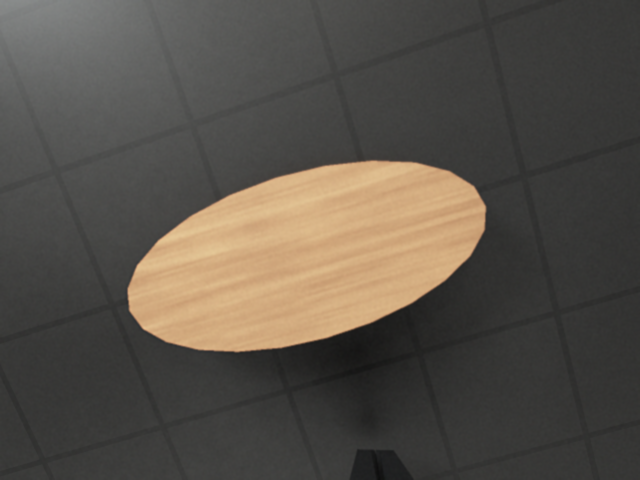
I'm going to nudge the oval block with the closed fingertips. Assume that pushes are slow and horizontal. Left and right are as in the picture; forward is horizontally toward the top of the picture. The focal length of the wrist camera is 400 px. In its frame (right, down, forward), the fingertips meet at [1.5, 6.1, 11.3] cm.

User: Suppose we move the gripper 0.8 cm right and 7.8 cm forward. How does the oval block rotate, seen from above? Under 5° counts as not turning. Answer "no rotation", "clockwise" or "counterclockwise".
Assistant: counterclockwise

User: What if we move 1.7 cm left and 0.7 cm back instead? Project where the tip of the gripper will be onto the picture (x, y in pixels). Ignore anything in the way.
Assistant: [315, 477]

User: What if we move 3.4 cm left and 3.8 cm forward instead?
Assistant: [249, 327]
